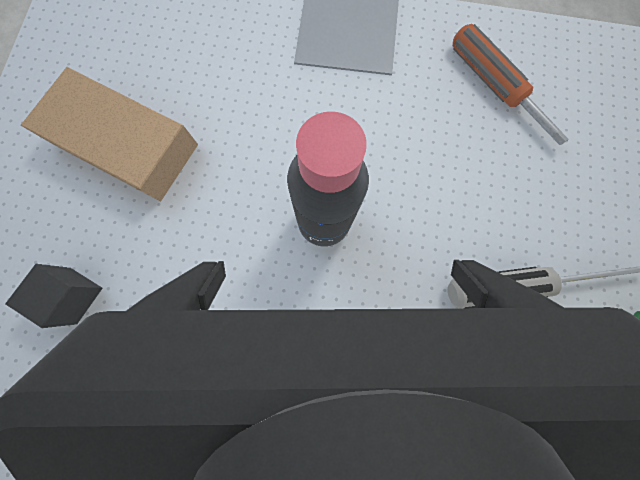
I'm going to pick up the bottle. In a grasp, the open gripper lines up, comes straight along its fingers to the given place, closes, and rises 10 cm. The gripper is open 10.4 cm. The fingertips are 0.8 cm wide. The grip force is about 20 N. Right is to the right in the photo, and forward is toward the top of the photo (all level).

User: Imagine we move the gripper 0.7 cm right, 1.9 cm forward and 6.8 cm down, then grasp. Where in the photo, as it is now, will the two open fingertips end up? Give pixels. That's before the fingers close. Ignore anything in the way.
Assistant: (266, 249) and (416, 249)

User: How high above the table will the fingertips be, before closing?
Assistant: 2.4 cm

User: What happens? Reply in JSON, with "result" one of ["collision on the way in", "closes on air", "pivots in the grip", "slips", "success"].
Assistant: {"result": "closes on air"}

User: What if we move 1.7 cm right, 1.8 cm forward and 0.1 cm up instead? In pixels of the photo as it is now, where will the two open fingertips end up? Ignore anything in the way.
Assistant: (262, 230) and (484, 229)

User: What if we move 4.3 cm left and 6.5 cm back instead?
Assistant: (112, 423) and (362, 421)

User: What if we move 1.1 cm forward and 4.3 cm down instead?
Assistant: (247, 257) and (418, 256)

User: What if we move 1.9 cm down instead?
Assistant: (236, 271) and (435, 270)

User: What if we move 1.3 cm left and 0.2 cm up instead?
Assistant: (193, 267) and (424, 266)

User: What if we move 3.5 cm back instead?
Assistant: (220, 348) and (458, 346)

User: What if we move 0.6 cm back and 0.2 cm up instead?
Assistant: (223, 281) and (454, 280)

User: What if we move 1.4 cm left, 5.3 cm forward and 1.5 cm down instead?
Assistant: (213, 172) and (406, 172)
